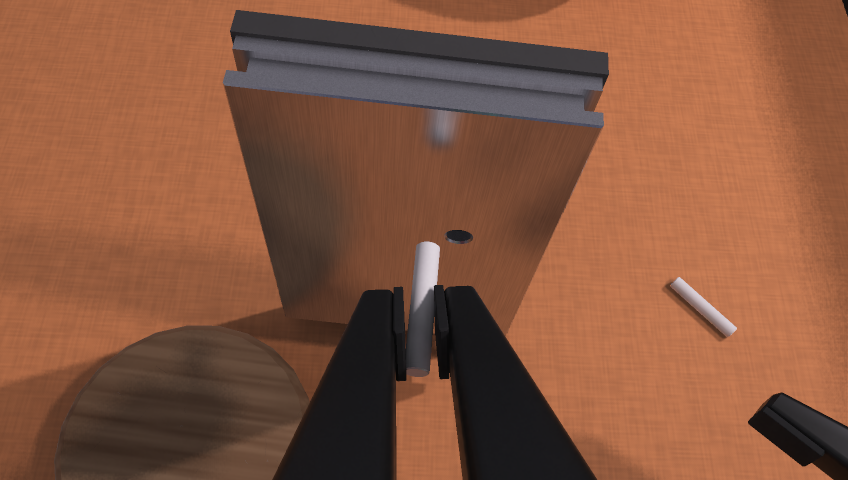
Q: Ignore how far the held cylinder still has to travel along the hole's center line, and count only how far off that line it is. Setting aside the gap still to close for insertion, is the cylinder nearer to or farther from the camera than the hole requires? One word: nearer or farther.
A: nearer
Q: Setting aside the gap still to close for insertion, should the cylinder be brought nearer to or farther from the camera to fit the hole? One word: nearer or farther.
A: farther
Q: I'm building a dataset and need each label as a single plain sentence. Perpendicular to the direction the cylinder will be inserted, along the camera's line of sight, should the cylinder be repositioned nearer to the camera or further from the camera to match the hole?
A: It should be repositioned further from the camera.
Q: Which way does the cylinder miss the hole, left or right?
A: left
